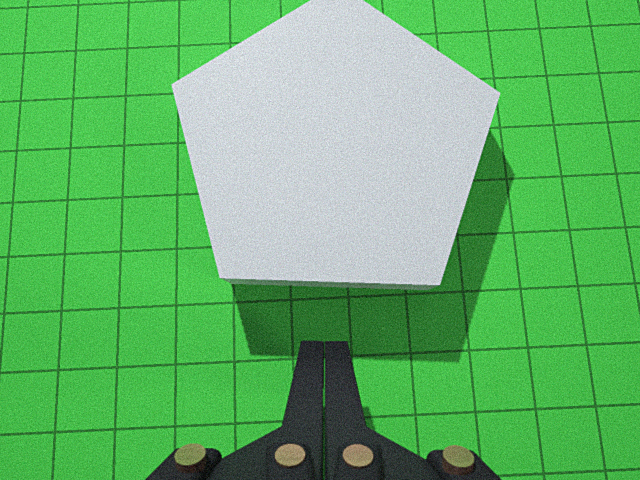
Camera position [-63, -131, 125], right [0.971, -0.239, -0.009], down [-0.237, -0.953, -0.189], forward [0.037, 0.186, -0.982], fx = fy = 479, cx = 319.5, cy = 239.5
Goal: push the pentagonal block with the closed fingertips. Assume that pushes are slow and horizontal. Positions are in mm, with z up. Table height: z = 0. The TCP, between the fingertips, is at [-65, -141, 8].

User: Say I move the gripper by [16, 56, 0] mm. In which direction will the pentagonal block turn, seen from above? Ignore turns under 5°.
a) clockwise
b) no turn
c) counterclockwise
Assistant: b

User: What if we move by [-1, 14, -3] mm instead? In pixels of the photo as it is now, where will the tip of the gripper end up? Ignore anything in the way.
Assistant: [306, 317]

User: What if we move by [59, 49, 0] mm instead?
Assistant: [496, 129]

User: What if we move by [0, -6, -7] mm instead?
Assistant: [329, 394]

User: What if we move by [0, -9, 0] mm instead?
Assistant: [333, 414]

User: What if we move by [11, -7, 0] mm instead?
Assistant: [374, 391]
